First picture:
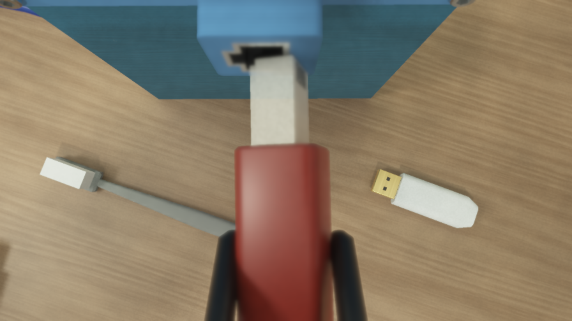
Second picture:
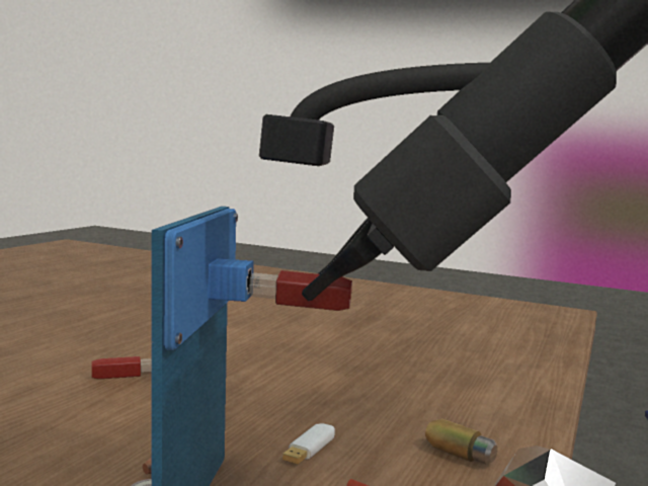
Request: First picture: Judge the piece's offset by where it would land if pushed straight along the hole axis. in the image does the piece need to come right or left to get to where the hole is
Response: left
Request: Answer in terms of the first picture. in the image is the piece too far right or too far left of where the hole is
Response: too far right
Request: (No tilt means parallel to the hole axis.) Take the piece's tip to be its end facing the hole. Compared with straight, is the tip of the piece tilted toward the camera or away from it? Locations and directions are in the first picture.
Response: The tip is tilted 2° toward the camera.
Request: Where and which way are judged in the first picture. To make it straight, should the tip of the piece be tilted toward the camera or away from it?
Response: The tip should be tilted 2° away from the camera.
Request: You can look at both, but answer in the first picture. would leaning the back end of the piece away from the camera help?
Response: no
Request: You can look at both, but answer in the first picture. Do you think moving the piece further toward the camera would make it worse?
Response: No
